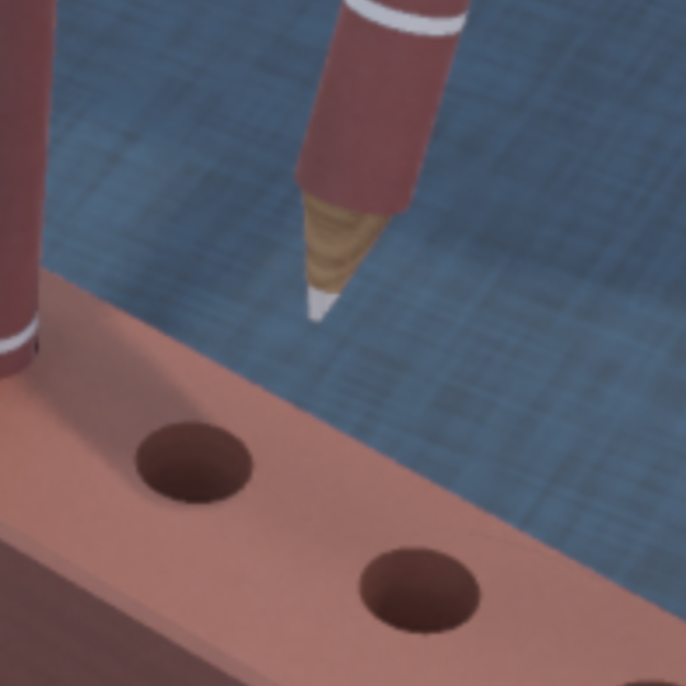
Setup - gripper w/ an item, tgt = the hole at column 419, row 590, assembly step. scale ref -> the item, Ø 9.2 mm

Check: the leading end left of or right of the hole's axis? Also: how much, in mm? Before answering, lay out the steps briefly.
Leading end at (315, 317), hole at (419, 590)
Gap along the axis ≈ 18.2 mm
Pushed straight in, it lands at (294, 483)
Its miss has a component of 138.7 px left
Scale that way ≈ 12.47 px/mm
Offset = 138.7 / 12.47 = 11.1 mm
Answer: 11.1 mm left
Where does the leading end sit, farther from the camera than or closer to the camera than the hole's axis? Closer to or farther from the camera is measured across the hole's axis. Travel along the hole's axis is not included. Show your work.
Leading end at (315, 317), hole at (419, 590)
Gap along the axis ≈ 18.2 mm
Pushed straight in, it lands at (294, 483)
Its miss has a component of 89.6 px farther from the camera
Scale that way ≈ 8.68 px/mm
Offset = 89.6 / 8.68 = 10.3 mm
Answer: Farther
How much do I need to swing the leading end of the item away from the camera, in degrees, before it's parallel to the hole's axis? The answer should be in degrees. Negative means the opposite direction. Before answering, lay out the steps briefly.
If it were straight, the item would be seen about 48° from end-on
It's seen about 68° from end-on
Its tail end leans 68 - 48 = 20° farther from the camera, so its leading end points closer to the camera
Answer: 20
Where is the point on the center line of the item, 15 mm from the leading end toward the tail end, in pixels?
(365, 143)
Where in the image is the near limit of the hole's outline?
(414, 633)
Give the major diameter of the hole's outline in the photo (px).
122
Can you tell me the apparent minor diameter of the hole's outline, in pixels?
86
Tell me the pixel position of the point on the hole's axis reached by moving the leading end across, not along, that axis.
(445, 425)
